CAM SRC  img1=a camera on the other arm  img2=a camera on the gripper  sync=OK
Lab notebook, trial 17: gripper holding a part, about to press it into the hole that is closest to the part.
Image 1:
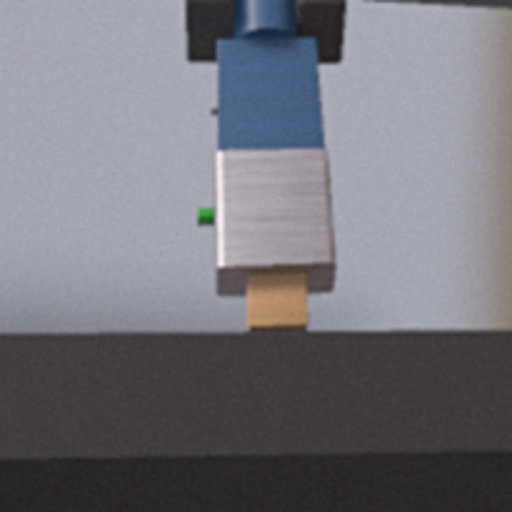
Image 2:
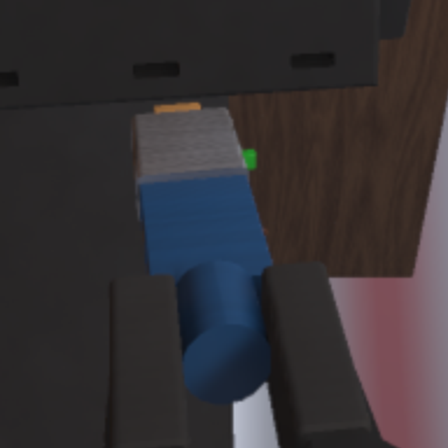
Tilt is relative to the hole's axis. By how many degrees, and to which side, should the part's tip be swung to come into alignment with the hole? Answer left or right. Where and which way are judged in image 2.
2 degrees, right

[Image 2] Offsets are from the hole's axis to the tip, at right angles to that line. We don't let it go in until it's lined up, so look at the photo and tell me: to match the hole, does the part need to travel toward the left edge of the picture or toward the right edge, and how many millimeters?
Toward the left edge, 3 mm

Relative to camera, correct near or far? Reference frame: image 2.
Near

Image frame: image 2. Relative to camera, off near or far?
Far
